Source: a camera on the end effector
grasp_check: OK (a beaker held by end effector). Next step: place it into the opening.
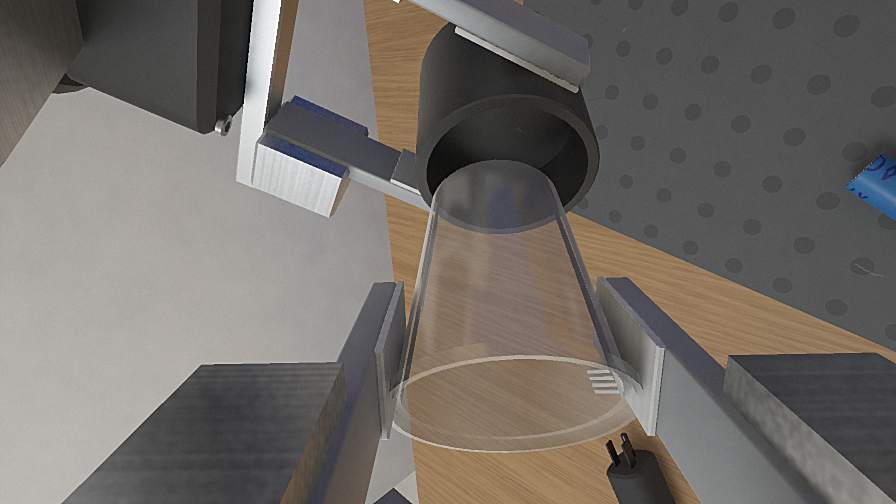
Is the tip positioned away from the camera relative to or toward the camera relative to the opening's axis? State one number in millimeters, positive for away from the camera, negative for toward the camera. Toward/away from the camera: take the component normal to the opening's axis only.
0.9
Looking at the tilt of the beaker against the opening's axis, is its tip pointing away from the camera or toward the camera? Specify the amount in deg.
0°
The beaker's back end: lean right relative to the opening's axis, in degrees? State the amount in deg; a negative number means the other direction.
0
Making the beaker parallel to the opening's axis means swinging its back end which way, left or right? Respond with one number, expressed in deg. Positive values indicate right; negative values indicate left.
0
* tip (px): [494, 208]
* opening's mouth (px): [506, 175]
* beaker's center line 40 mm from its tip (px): [509, 400]
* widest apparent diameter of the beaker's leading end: 127 px
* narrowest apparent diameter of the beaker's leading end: 88 px
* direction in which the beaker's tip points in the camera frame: [0.00, -0.78, 0.63]
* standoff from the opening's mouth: 8.2 mm
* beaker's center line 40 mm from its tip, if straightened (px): [511, 400]
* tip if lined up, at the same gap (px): [509, 203]
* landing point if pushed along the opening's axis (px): [491, 180]
